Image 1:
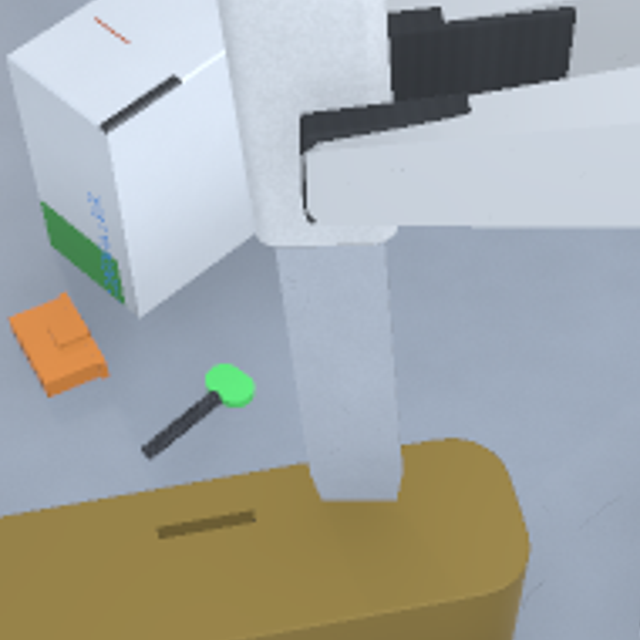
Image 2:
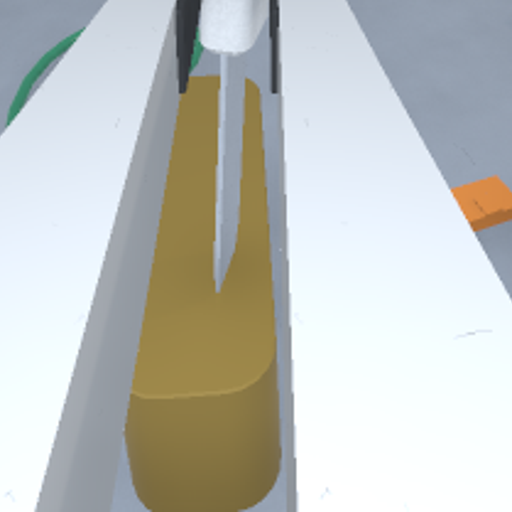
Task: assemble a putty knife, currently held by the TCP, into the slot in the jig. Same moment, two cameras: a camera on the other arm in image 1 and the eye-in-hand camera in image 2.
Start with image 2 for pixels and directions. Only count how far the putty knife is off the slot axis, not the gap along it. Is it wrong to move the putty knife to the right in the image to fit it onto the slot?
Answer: No
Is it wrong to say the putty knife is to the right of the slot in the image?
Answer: Yes
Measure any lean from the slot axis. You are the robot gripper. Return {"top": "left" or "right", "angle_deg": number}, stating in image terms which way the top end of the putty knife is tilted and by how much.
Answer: {"top": "right", "angle_deg": 5}
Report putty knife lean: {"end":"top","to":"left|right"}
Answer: {"end":"top","to":"right"}
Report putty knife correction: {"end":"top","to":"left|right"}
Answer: {"end":"top","to":"left"}
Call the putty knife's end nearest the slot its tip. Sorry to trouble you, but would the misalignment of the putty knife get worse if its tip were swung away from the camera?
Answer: No
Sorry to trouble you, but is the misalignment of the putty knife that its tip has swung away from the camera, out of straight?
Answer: No
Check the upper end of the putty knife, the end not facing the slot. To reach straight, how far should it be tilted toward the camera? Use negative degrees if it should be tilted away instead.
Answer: 3°
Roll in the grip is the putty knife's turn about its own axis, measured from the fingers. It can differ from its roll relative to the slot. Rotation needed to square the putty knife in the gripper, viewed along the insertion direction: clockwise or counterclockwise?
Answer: Counterclockwise
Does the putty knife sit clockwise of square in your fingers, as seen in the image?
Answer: Yes
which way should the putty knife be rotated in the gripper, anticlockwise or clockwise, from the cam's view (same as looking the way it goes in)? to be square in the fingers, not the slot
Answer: anticlockwise
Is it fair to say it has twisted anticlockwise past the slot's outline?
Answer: No
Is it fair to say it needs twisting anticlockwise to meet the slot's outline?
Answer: Yes
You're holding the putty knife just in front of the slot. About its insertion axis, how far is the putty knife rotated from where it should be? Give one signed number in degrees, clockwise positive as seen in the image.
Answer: +16°
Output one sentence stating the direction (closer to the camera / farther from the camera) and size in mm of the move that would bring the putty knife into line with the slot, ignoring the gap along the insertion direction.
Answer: Move it 30 mm farther from the camera.
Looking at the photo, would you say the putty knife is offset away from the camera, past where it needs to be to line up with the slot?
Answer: No
